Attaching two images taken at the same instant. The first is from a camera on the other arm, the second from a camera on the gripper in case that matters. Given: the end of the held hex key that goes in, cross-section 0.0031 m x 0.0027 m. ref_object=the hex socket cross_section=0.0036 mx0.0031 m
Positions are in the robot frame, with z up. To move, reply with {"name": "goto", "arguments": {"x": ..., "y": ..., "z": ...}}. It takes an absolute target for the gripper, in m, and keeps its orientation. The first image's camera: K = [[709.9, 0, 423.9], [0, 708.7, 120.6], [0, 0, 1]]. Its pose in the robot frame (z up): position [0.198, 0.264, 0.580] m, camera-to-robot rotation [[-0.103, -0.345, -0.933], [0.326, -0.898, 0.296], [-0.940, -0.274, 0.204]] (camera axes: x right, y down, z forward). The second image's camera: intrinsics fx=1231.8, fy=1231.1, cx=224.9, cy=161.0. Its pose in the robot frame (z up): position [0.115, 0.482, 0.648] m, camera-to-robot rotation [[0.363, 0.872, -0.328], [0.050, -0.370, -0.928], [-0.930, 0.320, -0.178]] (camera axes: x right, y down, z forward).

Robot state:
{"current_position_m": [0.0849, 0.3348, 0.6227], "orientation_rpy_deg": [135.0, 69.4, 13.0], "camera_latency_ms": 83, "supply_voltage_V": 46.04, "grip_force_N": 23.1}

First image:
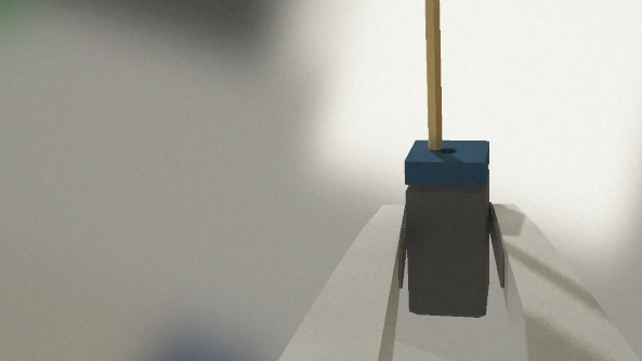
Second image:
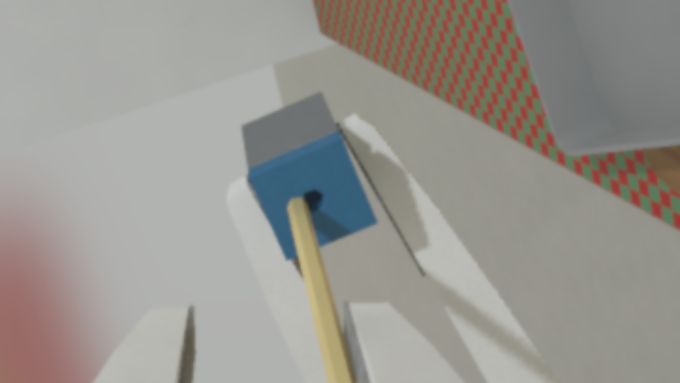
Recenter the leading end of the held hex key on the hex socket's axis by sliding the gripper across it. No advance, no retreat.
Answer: {"name": "goto", "arguments": {"x": 0.0853, "y": 0.3353, "z": 0.6200}}
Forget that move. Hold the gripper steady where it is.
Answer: {"name": "goto", "arguments": {"x": 0.0849, "y": 0.3348, "z": 0.6227}}
